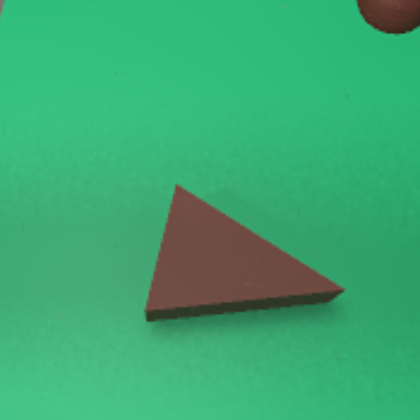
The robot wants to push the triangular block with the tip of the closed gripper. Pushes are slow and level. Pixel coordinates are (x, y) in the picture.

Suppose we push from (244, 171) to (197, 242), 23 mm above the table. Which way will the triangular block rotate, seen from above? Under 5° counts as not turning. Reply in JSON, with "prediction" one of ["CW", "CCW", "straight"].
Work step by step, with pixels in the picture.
In the picture, it goes mostly down.
The center of mass is at (219, 269). Projected to the push's height, it's at (220, 264).
The push's line passes left of the center of mass.
Pushing down, left of the center of mass, turns it counterclockwise.
Answer: {"prediction": "CCW"}
